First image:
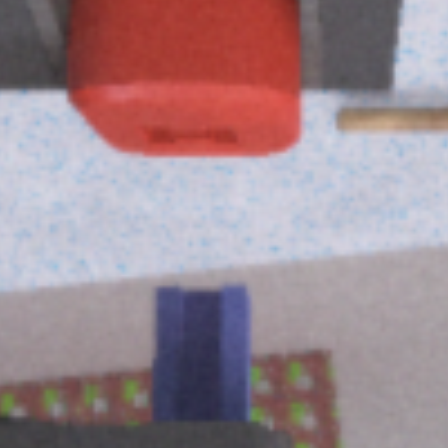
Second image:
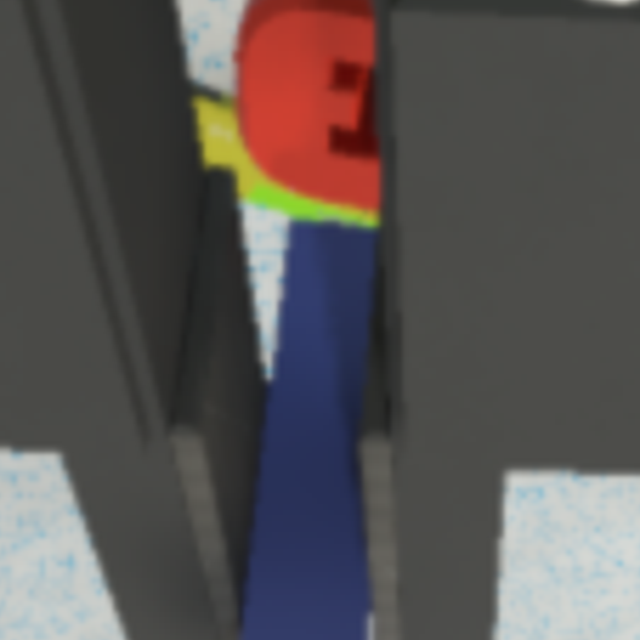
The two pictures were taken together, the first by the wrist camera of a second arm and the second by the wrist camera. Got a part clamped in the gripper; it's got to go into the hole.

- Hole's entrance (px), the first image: [189, 137]
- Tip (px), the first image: [204, 292]
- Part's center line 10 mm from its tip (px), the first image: [203, 386]
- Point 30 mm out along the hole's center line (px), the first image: [184, 420]
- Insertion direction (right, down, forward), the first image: [0.00, -0.99, 0.15]
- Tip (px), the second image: [341, 264]
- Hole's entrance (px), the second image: [381, 117]
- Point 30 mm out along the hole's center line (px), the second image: [327, 369]
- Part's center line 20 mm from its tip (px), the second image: [325, 448]
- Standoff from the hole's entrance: 16.6 mm
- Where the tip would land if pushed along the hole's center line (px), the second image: [370, 131]
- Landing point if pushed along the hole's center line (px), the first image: [206, 139]
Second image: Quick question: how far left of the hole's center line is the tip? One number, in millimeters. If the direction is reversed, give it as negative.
0.6
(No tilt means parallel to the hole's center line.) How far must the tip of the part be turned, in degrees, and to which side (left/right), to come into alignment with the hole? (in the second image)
5 degrees, right
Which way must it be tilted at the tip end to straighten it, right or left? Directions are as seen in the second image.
right
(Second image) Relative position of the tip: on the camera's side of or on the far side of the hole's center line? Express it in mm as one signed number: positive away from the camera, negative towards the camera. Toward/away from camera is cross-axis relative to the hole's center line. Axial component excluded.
1.9
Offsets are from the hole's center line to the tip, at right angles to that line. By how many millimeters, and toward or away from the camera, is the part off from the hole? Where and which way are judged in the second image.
1.9 mm away from the camera.
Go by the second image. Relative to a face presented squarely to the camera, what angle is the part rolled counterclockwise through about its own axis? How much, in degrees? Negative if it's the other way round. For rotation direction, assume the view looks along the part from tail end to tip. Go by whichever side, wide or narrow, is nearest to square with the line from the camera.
2
